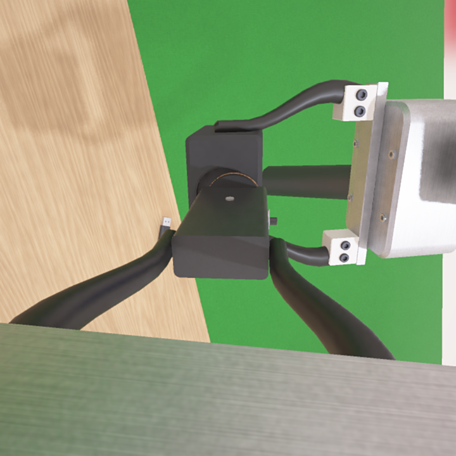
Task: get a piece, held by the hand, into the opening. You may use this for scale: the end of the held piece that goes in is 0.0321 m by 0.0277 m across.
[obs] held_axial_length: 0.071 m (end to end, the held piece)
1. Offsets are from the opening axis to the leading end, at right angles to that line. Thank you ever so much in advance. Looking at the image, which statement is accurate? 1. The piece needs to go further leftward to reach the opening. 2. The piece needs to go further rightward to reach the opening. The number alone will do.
1

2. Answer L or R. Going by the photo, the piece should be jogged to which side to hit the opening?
L

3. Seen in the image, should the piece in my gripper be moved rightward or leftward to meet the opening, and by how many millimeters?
Leftward, 6.0 mm
